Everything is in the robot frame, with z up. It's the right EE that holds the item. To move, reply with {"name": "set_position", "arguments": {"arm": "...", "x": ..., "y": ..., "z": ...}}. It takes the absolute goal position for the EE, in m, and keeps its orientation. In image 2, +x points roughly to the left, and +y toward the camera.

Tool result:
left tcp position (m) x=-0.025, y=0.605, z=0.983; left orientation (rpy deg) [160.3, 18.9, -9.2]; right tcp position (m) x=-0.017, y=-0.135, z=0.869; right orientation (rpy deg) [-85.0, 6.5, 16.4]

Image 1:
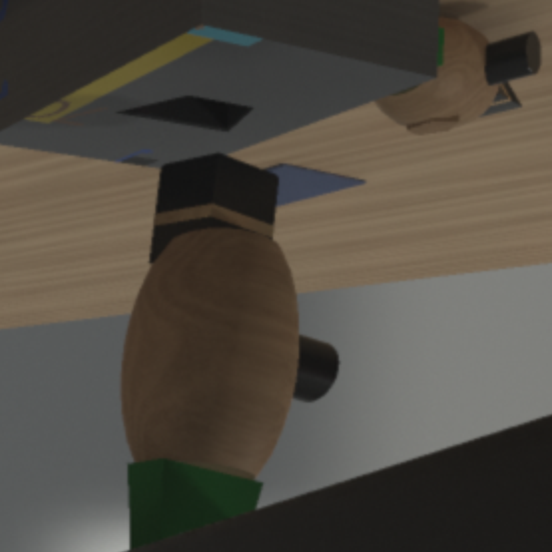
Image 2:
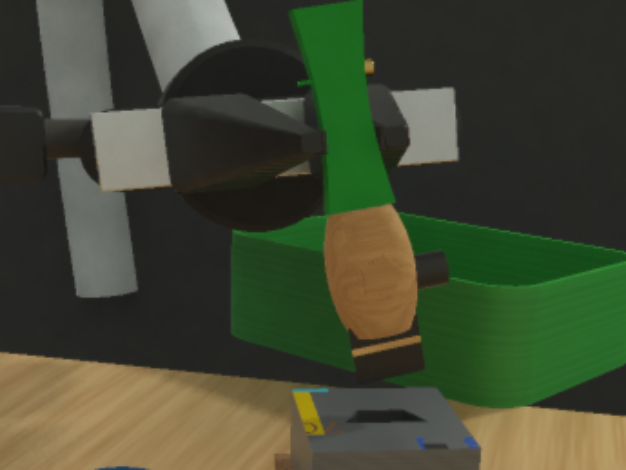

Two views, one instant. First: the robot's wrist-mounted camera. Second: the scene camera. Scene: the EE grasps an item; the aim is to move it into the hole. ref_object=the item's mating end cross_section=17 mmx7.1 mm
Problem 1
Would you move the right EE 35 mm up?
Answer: {"name": "set_position", "arguments": {"arm": "right", "x": -0.017, "y": -0.135, "z": 0.904}}
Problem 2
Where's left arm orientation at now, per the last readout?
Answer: [160.3, 18.9, -9.2]
